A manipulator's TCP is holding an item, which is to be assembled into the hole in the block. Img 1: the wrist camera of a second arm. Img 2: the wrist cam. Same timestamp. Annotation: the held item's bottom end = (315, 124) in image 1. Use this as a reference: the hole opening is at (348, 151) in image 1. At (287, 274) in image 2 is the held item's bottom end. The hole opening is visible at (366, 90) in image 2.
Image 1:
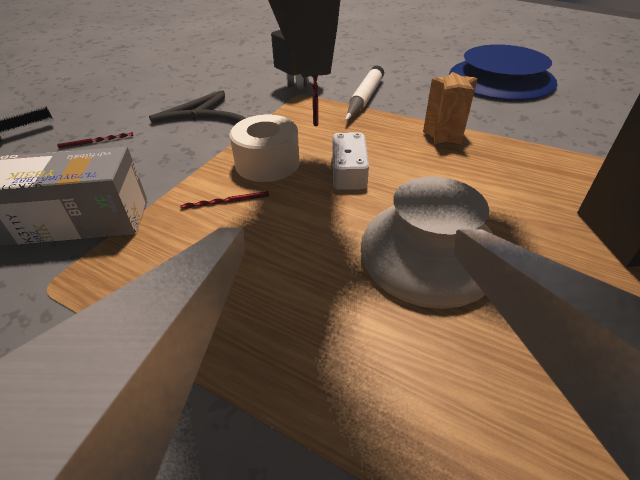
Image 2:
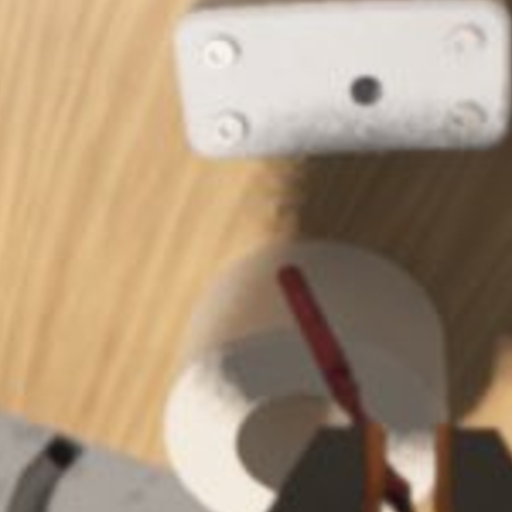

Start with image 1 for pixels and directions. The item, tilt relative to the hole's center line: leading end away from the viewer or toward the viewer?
Away

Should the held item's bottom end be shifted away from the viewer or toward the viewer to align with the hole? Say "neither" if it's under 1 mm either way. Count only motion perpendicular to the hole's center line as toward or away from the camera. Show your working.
Image 1: leading end at (315, 124), hole at (348, 151)
Image 2: leading end at (287, 274), hole at (366, 90)
Let g be the gap along the axis, d the offset away from image 1's camera, and s the offset to the right in image 1
s ≈ -18.5 mm
In image 1 it looks 14.6 mm out along the axis: 0.86 g + 0.52 d + 0.02 s = 14.6
In image 2 it looks -7.1 mm across the axis (right is positive): -0.99 d - 0.13 s = -7.1
Solving: g = 11.6 mm, d = 9.6 mm
=> Toward

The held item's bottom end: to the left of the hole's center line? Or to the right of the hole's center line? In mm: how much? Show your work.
Leading end at (315, 124), hole at (348, 151)
Gap along the axis ≈ 11.8 mm
Pushed straight in, it lands at (316, 142)
Its miss has a component of 31.6 px to the left
Scale that way ≈ 1.71 px/mm
Offset = 31.6 / 1.71 = 18.5 mm
=> Left, 18.5 mm
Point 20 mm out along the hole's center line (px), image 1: (349, 118)
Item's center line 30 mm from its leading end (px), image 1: (314, 83)
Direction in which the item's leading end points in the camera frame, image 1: [0.03, 0.46, 0.89]
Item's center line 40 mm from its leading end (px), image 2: (397, 492)
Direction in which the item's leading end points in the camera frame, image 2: [-0.34, -0.63, 0.70]
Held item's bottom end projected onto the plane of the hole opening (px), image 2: (296, 225)

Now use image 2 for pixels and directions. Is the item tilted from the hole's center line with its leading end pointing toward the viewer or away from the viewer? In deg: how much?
Away, 5 degrees

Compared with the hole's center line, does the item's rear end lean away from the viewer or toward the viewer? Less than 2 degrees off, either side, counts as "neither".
Toward
